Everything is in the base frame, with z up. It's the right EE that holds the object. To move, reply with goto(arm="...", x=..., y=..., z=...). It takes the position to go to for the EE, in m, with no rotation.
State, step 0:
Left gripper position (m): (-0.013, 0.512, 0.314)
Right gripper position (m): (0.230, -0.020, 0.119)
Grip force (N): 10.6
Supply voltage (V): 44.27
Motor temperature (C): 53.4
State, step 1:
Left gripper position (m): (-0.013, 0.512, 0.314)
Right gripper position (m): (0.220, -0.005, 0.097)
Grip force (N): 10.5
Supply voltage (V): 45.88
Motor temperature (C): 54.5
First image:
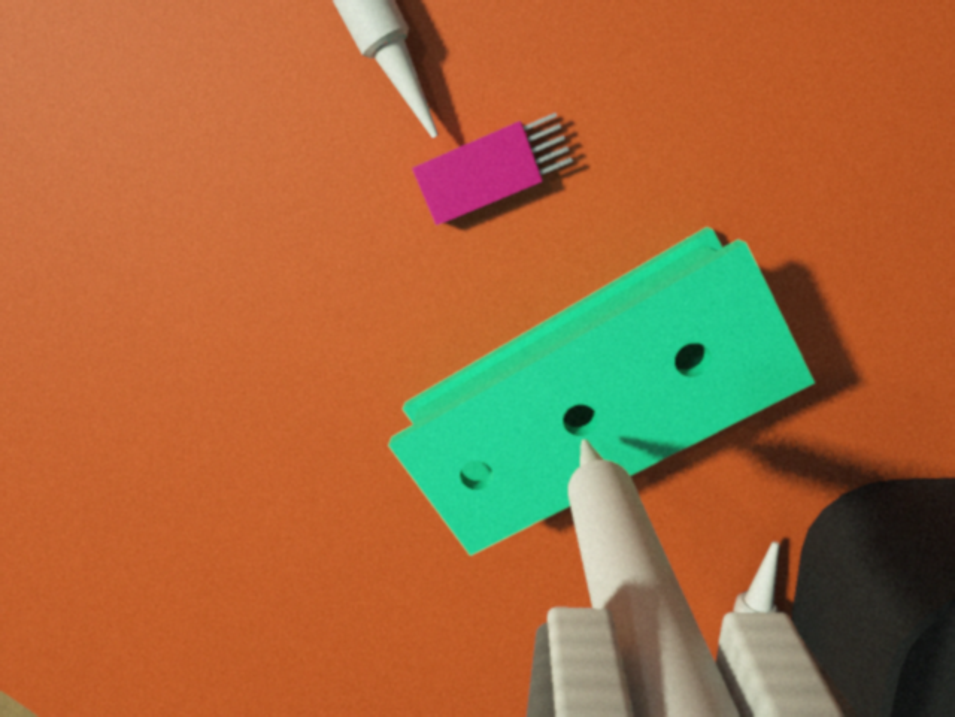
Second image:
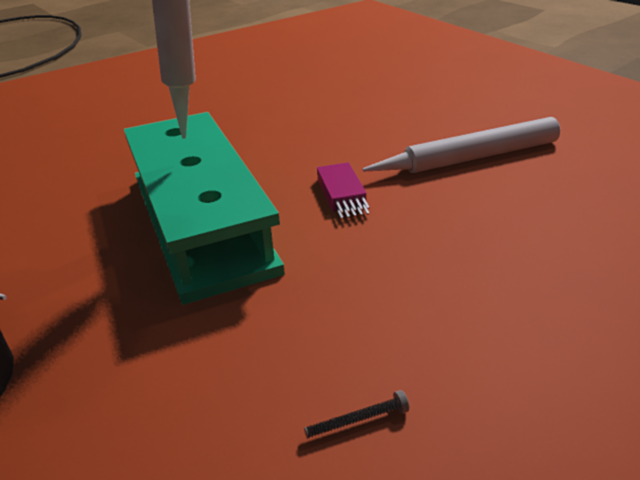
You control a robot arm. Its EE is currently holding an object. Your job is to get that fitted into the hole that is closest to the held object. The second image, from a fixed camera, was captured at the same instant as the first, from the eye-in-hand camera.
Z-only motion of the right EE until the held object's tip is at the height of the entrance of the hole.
goto(arm="right", x=0.220, y=-0.005, z=0.088)
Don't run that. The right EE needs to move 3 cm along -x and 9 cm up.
goto(arm="right", x=0.190, y=-0.005, z=0.187)
